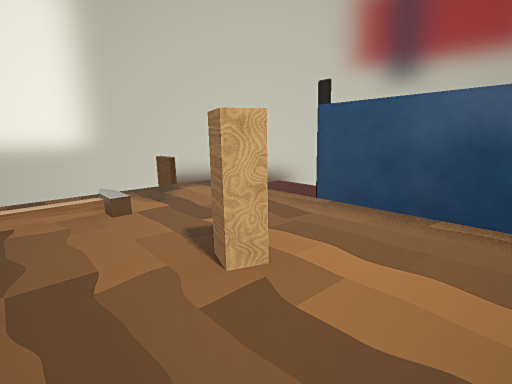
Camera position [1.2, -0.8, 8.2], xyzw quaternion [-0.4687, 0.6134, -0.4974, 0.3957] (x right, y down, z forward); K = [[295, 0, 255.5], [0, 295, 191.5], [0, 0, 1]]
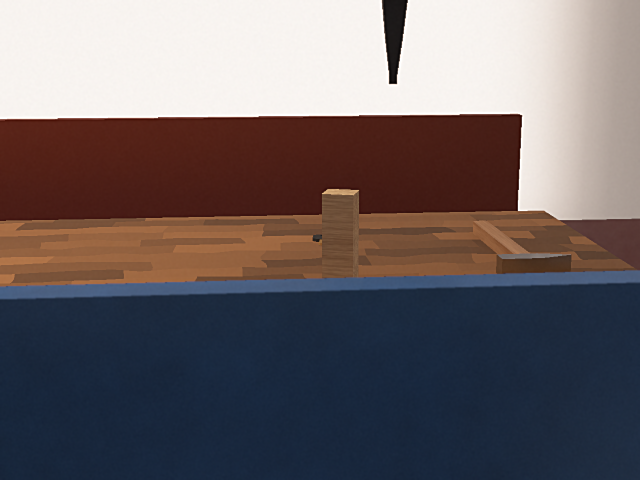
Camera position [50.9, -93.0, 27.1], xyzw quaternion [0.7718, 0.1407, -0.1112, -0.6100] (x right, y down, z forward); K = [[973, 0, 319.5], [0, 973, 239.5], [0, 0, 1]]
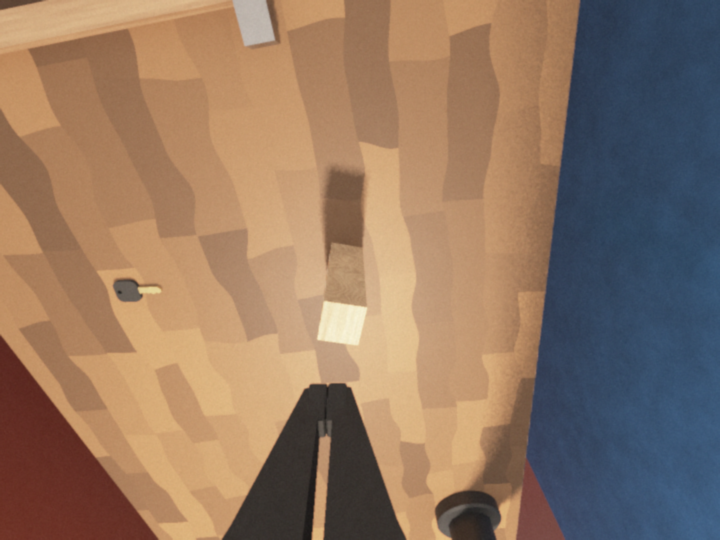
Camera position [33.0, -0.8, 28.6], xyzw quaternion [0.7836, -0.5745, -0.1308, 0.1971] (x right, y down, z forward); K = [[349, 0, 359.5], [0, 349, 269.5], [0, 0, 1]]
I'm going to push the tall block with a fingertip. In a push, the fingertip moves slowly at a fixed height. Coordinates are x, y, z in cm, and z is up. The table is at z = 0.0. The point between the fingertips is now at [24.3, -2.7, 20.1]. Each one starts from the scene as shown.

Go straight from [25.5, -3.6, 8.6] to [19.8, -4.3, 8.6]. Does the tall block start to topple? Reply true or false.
true

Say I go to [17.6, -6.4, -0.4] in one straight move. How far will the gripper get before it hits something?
About 11.2 cm
